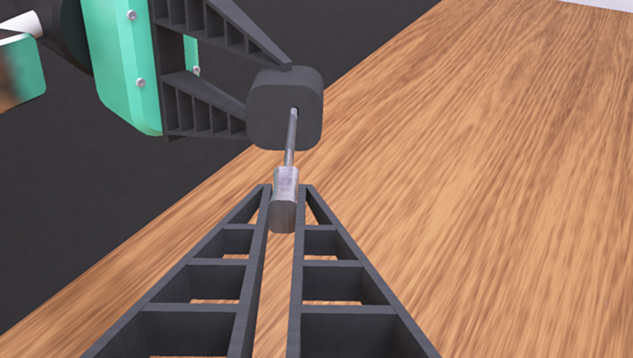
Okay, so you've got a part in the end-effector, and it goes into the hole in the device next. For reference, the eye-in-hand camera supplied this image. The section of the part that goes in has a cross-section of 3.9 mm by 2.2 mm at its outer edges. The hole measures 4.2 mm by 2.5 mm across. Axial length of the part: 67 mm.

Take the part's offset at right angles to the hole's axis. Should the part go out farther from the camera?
Yes
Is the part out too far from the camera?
No
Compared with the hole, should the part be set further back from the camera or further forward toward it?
Further back
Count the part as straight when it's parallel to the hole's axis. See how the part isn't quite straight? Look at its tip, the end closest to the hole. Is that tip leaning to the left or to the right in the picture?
Left
